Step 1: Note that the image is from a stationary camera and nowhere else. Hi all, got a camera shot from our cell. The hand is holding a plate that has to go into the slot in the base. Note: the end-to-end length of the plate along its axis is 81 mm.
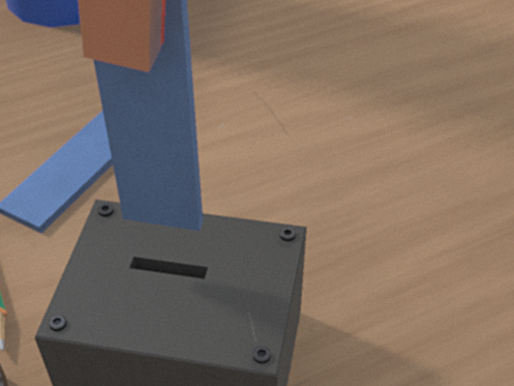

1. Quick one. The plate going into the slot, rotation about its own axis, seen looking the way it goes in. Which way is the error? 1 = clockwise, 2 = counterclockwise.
1

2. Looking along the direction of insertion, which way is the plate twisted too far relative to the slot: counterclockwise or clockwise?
clockwise

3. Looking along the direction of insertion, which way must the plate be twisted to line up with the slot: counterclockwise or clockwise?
counterclockwise

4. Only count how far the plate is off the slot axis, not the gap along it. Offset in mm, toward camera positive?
-2.0 mm

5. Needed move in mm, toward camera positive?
2.0 mm
